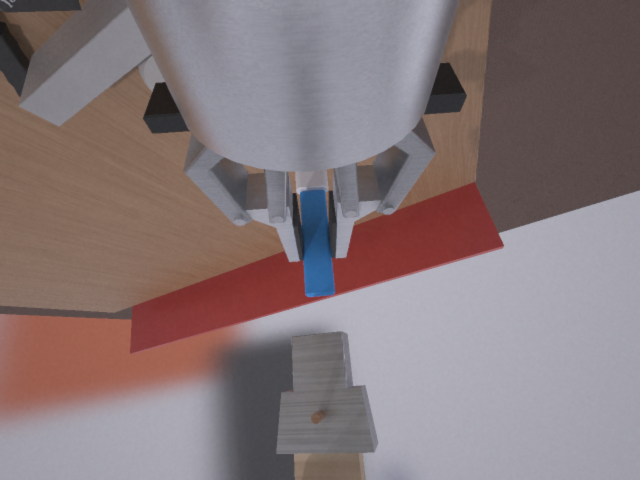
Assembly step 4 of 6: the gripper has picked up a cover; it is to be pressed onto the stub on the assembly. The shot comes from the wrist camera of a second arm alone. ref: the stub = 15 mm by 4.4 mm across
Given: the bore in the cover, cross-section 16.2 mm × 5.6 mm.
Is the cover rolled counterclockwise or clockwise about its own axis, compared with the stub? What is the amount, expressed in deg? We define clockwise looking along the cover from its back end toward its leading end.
counterclockwise, 15°
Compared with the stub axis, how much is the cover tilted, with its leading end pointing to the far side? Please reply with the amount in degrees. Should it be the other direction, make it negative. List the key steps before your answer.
Leading end at (320, 335)
50 mm back along its center line: (329, 465)
If it were straight, that would be at (329, 465)
The difference has a component of 0.0 px to the near side
At about 0.76 px/mm, that's 0.0 / 0.76 = 0.0 mm
Its back end leans asin(0.0 / 50) = 0° that way
=> 0
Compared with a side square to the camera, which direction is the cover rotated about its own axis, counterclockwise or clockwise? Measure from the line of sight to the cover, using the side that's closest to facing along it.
counterclockwise
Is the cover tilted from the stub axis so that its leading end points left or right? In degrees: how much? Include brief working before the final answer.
Leading end at (320, 335)
50 mm back along its center line: (329, 465)
If it were straight, that would be at (329, 465)
The difference has a component of 0.0 px right
At about 2.51 px/mm, that's 0.0 / 2.51 = 0.0 mm
Its back end leans asin(0.0 / 50) = 0° that way
=> 0°
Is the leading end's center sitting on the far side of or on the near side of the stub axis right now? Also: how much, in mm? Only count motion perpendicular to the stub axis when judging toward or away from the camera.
Unclear from this view: somewhere between 9.0 mm to the near side and 1.0 mm to the far side. A closer look or another angle would help.
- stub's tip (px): (320, 295)
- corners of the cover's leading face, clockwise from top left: (290, 336), (342, 331), (348, 333), (300, 338)
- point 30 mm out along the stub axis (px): (325, 360)
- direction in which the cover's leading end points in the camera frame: [-0.07, -0.92, 0.40]
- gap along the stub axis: 19.1 mm
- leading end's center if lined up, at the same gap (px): (323, 335)
